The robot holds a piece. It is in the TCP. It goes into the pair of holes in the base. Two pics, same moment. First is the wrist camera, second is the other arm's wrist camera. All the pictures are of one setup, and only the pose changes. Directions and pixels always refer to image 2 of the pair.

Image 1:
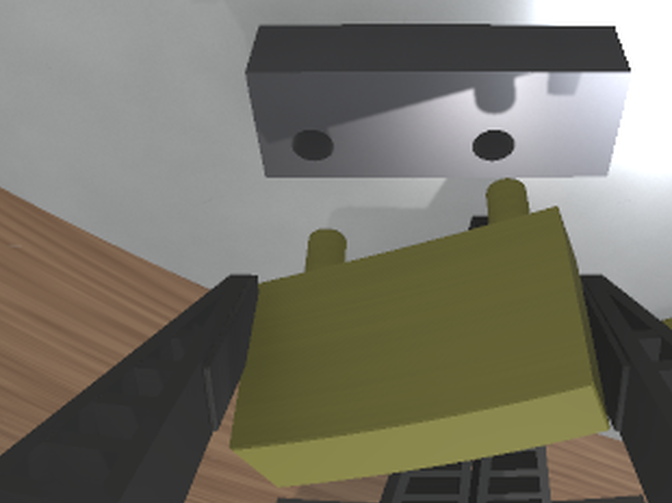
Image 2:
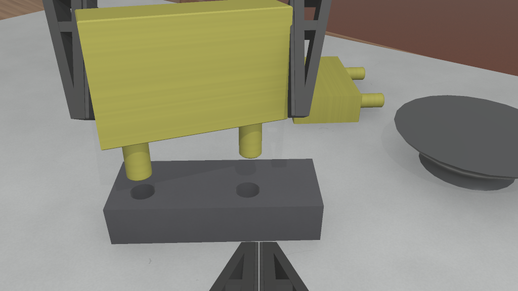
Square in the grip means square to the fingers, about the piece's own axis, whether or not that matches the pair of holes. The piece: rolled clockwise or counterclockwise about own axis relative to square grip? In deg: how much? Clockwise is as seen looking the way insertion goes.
21° counterclockwise
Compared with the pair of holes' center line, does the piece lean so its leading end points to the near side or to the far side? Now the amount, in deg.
4° to the near side
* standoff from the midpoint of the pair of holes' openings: 16 mm

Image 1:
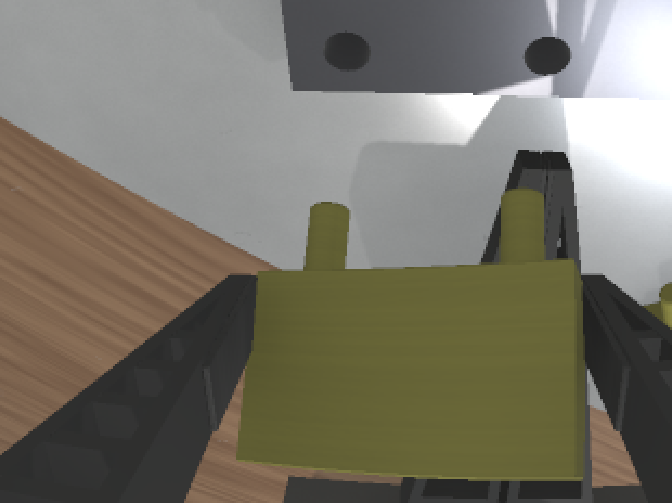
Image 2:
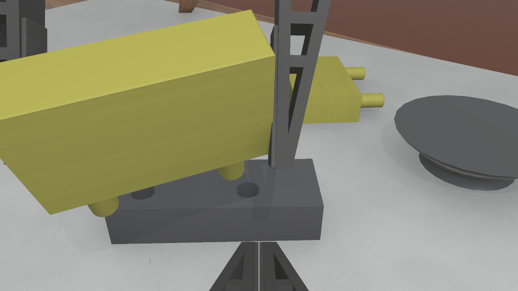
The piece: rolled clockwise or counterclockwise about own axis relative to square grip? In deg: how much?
18° counterclockwise
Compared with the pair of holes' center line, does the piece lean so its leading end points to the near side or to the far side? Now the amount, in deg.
21° to the far side
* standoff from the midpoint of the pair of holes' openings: 19 mm
